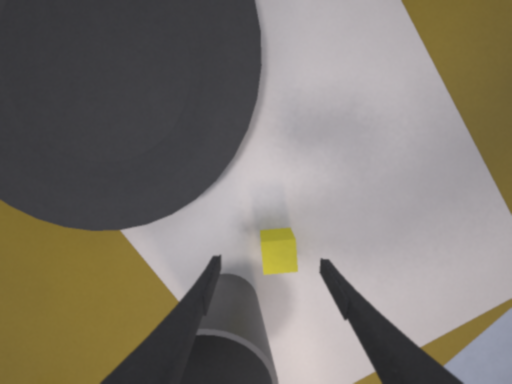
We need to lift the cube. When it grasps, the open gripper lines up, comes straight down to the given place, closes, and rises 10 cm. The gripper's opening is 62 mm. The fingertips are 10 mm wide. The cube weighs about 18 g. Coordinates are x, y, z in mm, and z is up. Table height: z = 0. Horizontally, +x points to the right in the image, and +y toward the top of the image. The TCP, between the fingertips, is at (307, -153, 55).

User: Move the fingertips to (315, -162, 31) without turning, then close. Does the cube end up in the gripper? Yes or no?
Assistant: No
